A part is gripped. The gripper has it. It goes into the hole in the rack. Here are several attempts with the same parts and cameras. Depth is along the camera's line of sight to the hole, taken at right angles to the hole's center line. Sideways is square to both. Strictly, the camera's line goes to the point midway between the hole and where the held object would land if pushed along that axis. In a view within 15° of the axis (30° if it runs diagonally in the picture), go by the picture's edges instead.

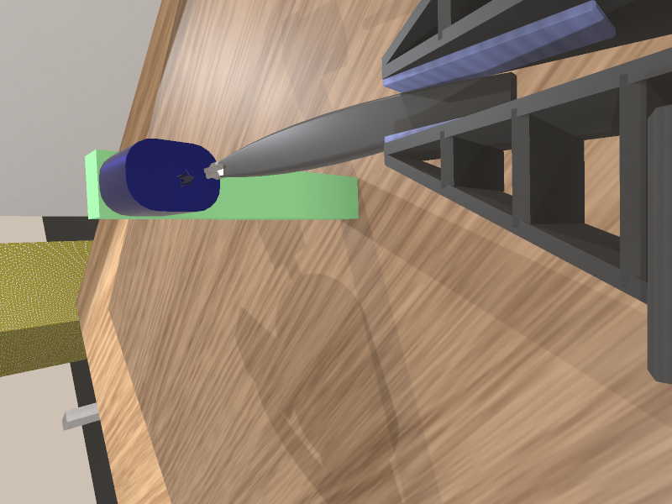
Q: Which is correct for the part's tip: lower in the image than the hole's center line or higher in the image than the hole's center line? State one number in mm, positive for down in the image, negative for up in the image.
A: 0.0
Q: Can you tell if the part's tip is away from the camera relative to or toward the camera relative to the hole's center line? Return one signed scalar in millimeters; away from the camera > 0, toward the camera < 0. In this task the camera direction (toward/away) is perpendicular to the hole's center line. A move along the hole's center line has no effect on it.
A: 0.0
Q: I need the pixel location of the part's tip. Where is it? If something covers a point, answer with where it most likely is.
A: (207, 173)
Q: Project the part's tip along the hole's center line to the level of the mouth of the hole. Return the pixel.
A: (186, 179)

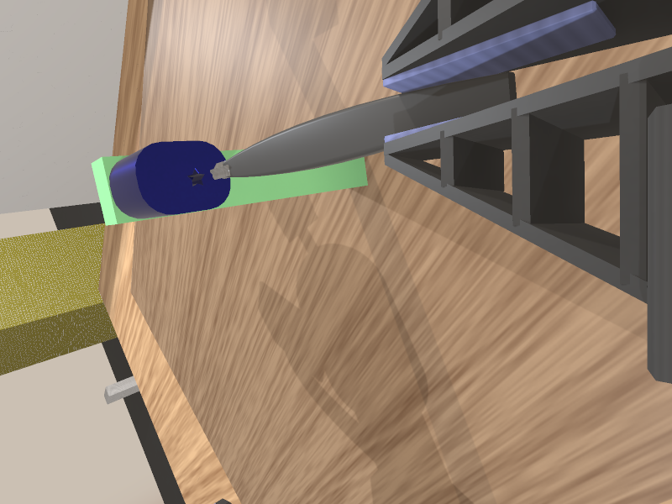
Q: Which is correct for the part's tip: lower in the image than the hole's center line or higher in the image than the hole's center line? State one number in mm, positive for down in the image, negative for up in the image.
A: 0.0
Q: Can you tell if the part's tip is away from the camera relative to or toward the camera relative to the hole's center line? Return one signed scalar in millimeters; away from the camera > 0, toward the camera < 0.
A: 0.0
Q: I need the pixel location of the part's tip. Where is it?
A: (213, 173)
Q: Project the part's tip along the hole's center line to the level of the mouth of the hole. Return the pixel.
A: (196, 178)

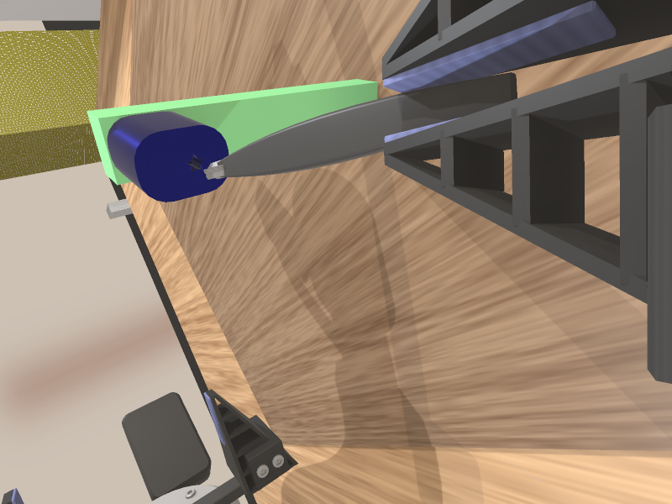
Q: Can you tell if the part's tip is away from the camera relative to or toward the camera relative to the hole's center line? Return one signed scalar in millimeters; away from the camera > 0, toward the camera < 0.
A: -1.6
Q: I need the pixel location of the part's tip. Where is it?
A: (207, 173)
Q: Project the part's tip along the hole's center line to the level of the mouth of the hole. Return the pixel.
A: (189, 163)

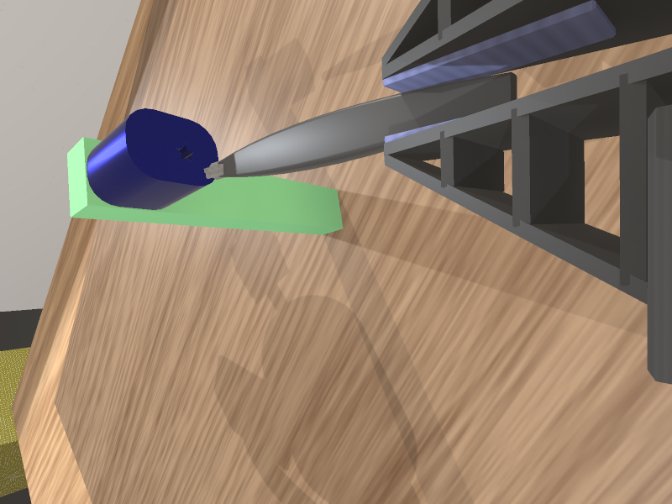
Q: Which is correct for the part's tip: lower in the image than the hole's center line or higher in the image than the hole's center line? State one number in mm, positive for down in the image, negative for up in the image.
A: 7.1
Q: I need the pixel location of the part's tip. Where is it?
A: (207, 173)
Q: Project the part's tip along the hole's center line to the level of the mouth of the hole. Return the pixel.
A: (190, 183)

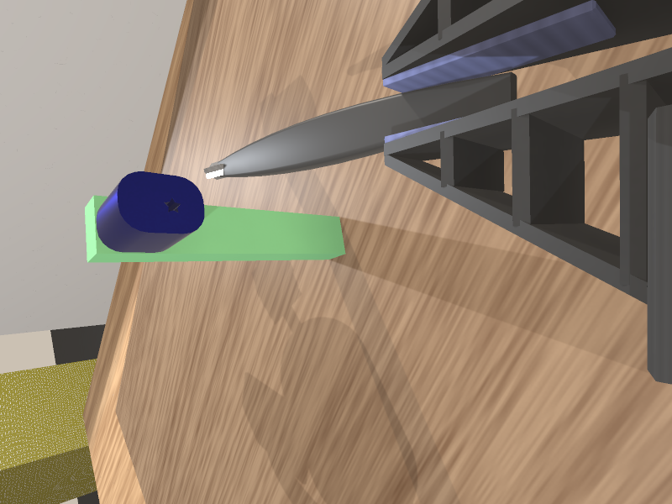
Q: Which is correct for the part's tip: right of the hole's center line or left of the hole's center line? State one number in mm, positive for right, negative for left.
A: -1.8
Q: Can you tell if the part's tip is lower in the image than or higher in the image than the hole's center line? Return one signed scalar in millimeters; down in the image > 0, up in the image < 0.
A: 1.6
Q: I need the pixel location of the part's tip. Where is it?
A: (207, 173)
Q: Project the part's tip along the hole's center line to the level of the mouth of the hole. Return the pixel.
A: (166, 208)

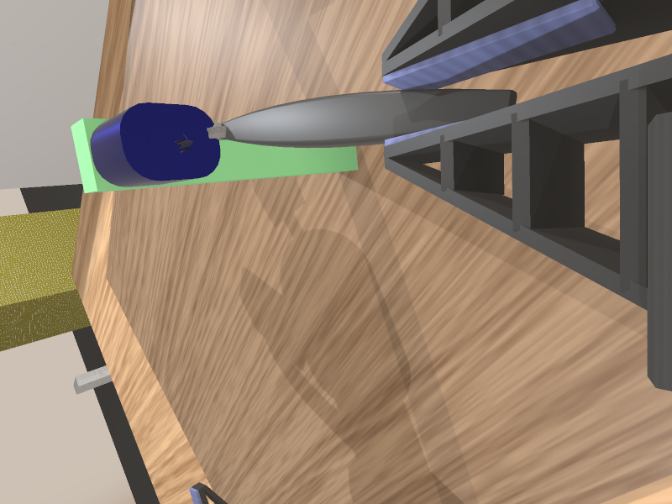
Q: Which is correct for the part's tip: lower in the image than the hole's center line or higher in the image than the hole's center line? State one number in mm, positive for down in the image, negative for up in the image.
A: -0.9
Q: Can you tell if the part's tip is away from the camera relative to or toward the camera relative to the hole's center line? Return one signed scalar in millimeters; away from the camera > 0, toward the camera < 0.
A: 3.6
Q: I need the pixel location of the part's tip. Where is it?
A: (210, 132)
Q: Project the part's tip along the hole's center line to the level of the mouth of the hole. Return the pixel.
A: (195, 137)

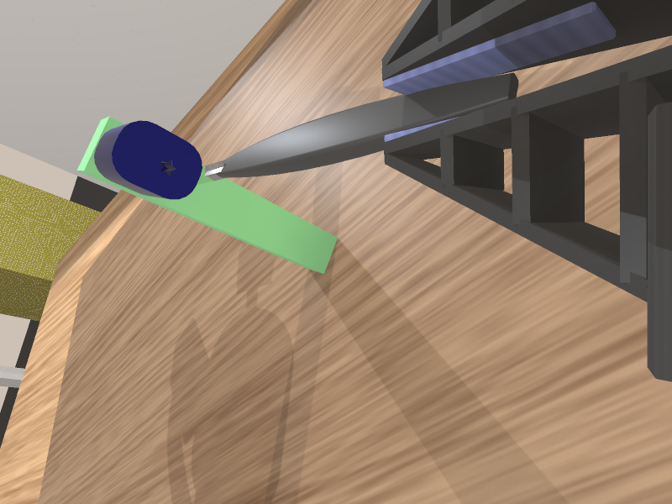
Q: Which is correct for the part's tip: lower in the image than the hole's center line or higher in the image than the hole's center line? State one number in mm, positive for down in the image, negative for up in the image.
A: 1.6
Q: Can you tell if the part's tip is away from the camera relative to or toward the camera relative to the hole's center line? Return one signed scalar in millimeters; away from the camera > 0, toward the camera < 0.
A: 0.2
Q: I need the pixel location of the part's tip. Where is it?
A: (207, 173)
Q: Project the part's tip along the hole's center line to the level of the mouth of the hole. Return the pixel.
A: (169, 172)

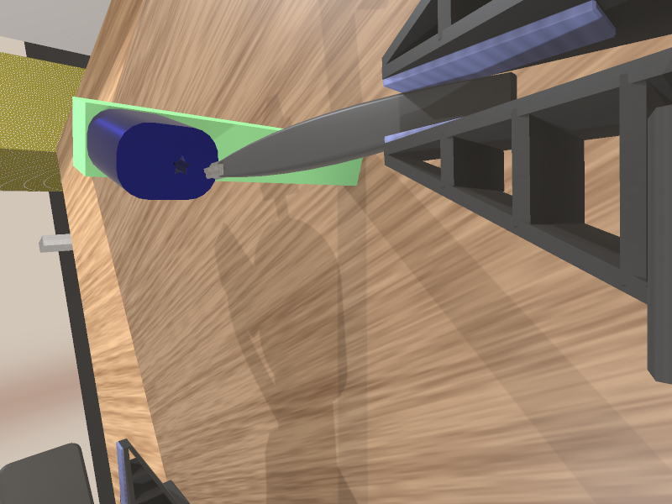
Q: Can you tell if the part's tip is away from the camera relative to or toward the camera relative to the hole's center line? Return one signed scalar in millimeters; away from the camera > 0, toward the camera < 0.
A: 3.3
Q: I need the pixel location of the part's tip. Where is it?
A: (207, 173)
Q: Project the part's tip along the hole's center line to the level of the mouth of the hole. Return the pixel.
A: (195, 167)
